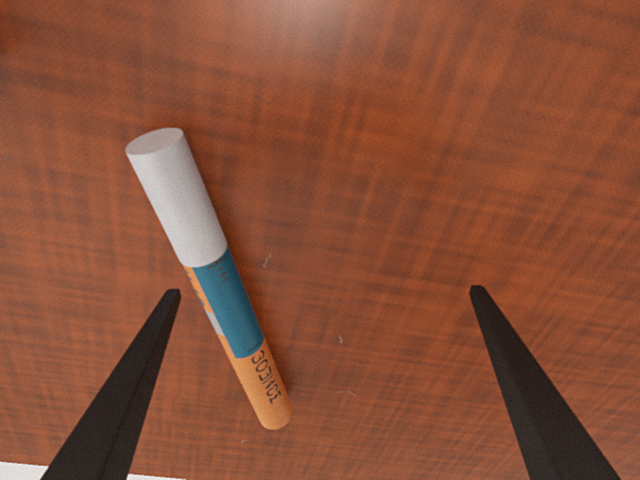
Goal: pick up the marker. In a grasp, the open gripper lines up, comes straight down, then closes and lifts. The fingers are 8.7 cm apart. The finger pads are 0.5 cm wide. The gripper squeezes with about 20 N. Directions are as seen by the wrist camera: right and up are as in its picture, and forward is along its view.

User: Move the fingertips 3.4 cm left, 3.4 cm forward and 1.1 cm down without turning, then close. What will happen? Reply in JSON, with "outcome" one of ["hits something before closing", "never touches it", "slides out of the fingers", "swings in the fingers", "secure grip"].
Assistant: {"outcome": "secure grip"}

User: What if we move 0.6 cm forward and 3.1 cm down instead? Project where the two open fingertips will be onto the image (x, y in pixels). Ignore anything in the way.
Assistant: [186, 389] and [463, 387]

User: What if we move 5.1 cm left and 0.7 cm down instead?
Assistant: [10, 317] and [298, 314]
